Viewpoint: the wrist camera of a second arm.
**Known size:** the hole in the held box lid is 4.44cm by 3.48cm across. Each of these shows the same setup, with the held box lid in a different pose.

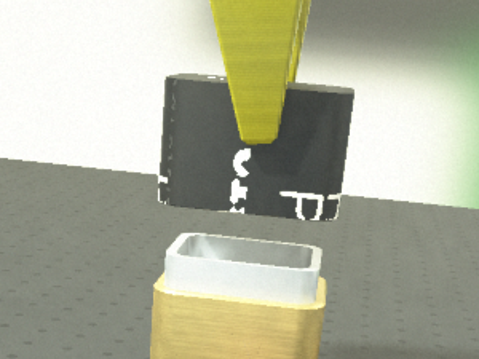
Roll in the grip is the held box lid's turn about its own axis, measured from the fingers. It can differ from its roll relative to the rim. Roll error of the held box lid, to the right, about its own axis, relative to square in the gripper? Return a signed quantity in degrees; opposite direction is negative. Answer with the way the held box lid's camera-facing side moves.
0
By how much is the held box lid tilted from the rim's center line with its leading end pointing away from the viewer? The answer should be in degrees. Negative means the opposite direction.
0
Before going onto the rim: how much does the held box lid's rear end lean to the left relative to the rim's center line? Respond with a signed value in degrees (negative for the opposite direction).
0
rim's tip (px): (246, 250)
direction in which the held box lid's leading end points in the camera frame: [-0.08, 0.93, 0.37]

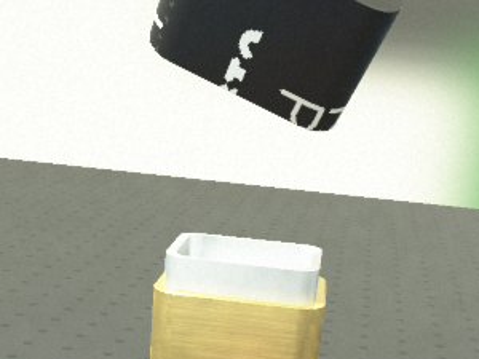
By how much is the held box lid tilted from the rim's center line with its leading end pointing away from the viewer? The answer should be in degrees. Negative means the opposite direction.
29
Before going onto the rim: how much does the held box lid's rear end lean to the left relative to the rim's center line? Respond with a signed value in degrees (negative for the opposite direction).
-17
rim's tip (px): (246, 250)
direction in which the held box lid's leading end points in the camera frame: [-0.33, 0.57, 0.75]

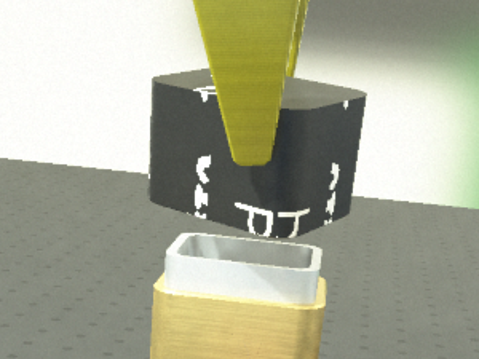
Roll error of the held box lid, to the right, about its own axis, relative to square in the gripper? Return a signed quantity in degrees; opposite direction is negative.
-29
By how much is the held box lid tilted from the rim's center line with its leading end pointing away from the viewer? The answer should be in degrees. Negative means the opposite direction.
7
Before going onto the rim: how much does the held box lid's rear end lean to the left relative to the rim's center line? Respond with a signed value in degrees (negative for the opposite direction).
0
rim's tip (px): (246, 250)
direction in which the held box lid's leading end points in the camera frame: [-0.06, 0.88, 0.48]

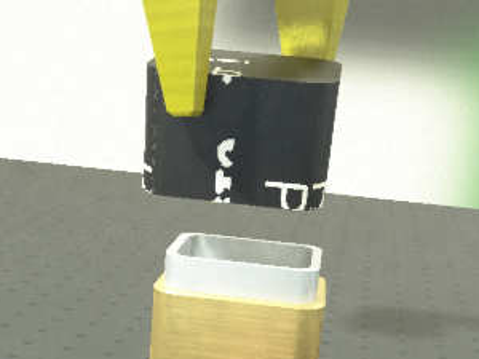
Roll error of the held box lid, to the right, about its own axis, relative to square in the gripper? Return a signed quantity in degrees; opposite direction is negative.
31
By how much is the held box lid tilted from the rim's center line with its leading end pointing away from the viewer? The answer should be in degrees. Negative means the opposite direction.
7
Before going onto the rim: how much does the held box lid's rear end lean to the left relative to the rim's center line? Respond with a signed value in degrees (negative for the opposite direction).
0
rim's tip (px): (246, 250)
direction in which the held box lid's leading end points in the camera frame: [-0.06, 0.87, 0.48]

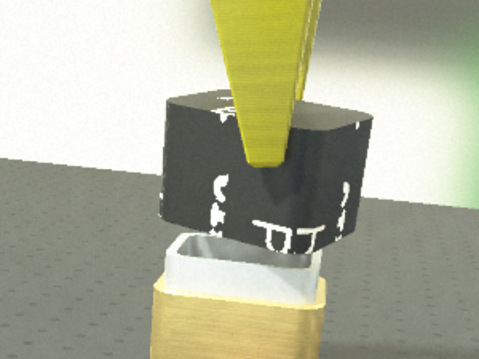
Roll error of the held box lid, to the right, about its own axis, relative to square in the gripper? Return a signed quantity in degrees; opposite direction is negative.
-24
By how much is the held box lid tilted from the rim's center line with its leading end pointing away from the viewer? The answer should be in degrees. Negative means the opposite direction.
5
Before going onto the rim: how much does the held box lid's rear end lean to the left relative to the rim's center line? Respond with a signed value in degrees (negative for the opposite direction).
-1
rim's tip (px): (246, 250)
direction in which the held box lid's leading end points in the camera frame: [-0.08, 0.89, 0.45]

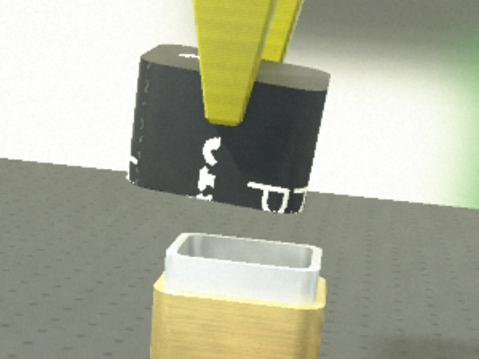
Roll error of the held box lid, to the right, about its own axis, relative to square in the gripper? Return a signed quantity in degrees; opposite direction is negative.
4
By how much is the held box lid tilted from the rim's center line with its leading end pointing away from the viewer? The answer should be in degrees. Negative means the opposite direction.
7
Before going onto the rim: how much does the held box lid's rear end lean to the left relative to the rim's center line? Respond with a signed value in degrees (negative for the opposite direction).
-4
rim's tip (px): (246, 250)
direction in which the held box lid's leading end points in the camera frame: [-0.14, 0.87, 0.47]

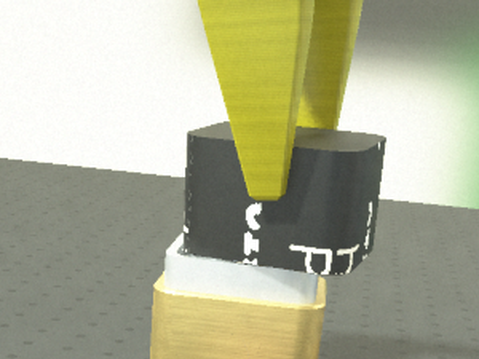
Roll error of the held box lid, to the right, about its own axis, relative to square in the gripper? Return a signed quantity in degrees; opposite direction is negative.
0
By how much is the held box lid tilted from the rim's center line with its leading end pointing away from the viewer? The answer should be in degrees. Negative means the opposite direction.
2
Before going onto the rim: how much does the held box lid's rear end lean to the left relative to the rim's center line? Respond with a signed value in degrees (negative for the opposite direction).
2
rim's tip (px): (246, 250)
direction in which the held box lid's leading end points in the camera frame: [-0.05, 0.92, 0.40]

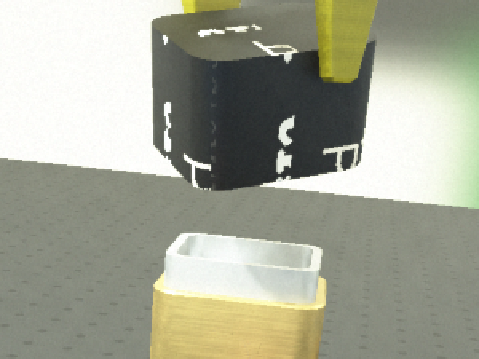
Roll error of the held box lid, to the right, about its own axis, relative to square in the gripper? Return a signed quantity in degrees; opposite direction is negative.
-15
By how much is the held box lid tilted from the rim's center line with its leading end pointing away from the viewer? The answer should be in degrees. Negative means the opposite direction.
16
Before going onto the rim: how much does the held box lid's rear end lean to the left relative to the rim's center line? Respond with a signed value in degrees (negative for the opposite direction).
2
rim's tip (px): (246, 250)
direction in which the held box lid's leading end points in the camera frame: [-0.01, 0.79, 0.61]
